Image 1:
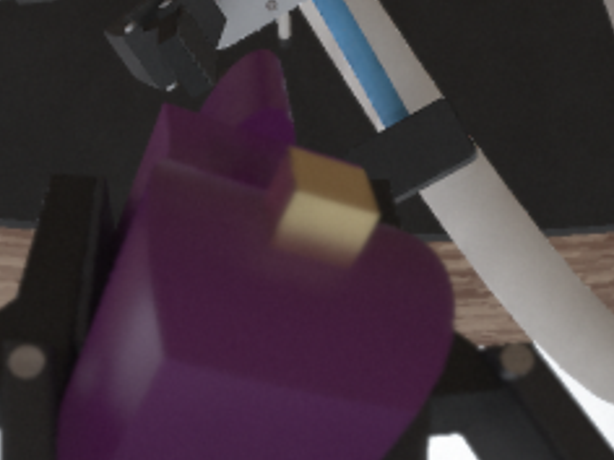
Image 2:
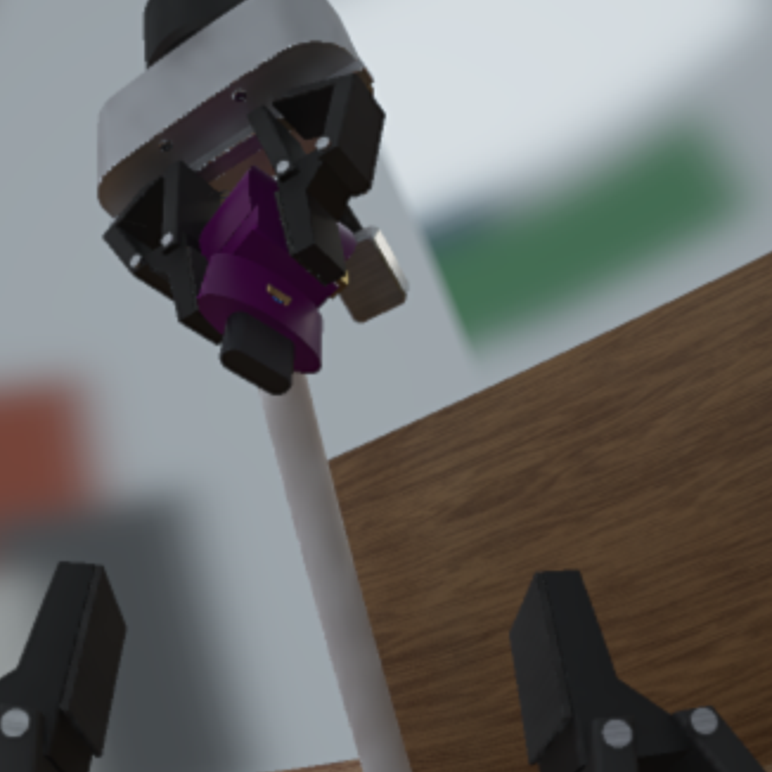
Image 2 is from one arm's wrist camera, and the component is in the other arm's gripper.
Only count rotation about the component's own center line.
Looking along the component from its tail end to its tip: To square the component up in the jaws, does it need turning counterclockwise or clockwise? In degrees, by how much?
counterclockwise, 19.6°
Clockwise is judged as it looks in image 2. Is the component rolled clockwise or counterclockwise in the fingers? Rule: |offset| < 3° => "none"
counterclockwise
